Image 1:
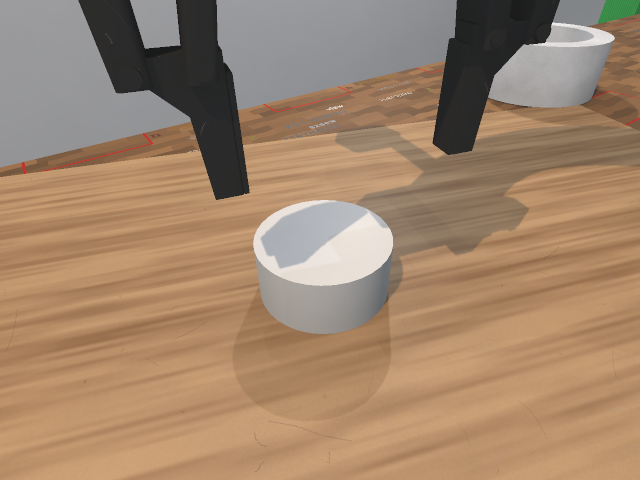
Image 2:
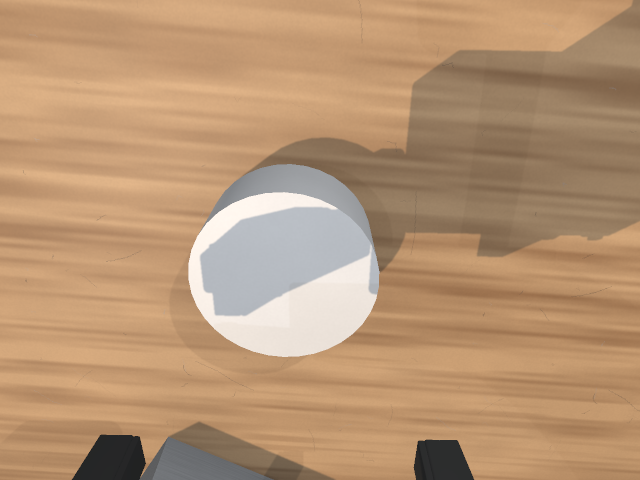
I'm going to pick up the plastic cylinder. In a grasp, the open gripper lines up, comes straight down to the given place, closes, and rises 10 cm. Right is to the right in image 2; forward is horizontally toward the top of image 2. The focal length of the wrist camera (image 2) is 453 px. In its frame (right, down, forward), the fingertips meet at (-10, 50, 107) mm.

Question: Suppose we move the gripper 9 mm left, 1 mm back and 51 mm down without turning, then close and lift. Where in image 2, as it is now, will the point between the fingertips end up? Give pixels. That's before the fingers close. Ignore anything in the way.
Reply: (265, 323)

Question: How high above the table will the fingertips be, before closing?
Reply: 17 mm

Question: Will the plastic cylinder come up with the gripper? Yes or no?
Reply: No

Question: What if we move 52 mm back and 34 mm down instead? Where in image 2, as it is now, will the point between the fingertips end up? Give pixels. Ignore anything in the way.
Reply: (293, 471)
